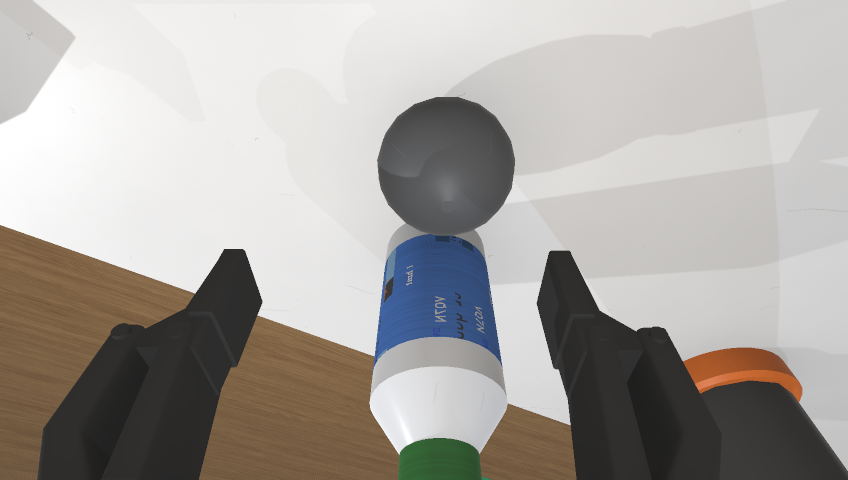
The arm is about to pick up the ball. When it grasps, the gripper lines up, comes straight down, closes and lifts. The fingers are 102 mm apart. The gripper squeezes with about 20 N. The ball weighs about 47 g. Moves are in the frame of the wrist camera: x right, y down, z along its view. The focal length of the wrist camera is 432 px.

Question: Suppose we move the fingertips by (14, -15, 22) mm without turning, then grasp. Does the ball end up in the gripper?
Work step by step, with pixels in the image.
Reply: Open fingertips: (311, 234) and (562, 235)
Their height above the table: 39 mm
Way in: clear.
The fingers overlap it by 11 mm from their tips.
They meet a corner or a slope.
That's too steep for friction to hold.
Answer: No

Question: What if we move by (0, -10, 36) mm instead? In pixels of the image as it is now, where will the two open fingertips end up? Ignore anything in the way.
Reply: (287, 247) and (519, 248)

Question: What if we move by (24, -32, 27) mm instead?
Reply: (337, 195) and (582, 196)

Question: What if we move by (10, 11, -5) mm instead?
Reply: (279, 310) and (576, 311)

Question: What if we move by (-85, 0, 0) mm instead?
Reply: (16, 276) and (302, 278)

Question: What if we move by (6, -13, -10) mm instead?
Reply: (262, 239) and (569, 241)

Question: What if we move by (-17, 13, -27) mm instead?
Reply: (159, 329) and (507, 331)
